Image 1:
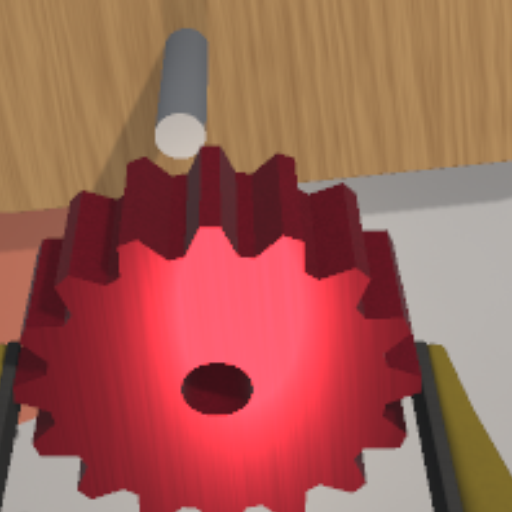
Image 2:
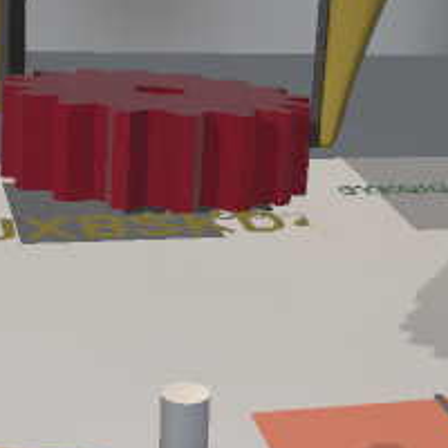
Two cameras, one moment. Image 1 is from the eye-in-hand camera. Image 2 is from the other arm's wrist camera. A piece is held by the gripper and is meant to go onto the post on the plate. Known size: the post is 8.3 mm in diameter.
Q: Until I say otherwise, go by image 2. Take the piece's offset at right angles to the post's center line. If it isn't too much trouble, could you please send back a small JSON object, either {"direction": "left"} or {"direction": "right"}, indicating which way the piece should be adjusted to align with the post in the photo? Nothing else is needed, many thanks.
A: {"direction": "right"}
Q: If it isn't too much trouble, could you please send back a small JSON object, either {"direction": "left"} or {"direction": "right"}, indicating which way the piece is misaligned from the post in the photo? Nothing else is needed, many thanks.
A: {"direction": "left"}
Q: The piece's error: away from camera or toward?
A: Away from the camera.
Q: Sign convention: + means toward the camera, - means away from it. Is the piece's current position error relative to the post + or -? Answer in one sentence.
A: The error is -.
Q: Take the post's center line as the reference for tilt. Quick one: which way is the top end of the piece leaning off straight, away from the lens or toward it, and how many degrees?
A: Away from the lens, 6°
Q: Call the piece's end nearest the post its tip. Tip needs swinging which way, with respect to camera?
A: Away from the camera.
